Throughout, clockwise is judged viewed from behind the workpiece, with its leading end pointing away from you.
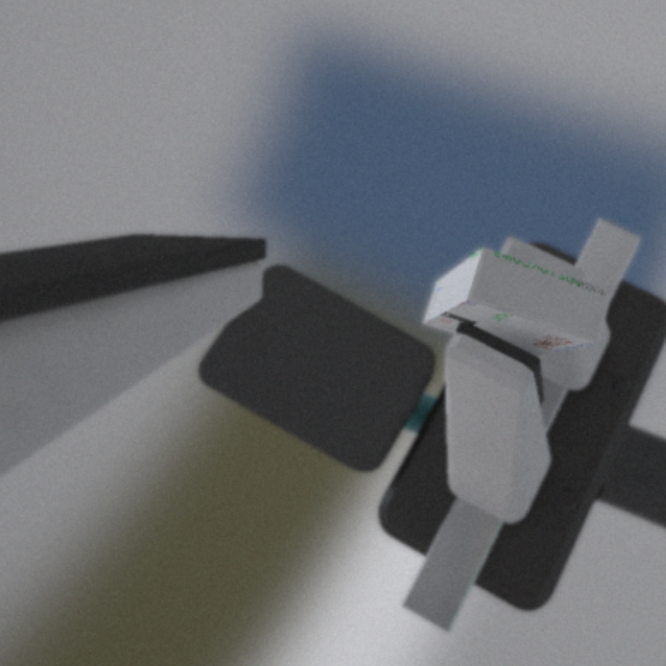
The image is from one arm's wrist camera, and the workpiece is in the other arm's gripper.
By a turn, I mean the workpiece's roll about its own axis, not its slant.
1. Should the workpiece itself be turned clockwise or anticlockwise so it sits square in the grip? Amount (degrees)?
Anticlockwise, 12 degrees

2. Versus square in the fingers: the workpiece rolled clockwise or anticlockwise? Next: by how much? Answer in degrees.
Clockwise, 12 degrees
